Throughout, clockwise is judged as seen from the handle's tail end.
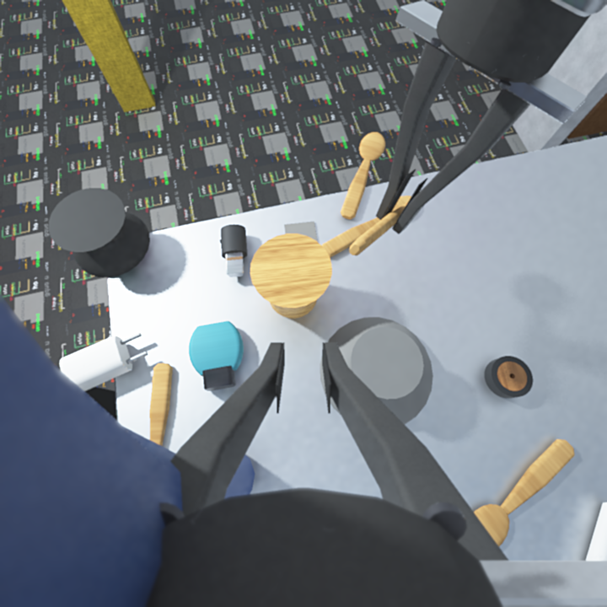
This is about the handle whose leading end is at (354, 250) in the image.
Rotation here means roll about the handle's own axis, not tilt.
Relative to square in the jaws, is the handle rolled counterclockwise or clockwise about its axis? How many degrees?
Counterclockwise, 11 degrees
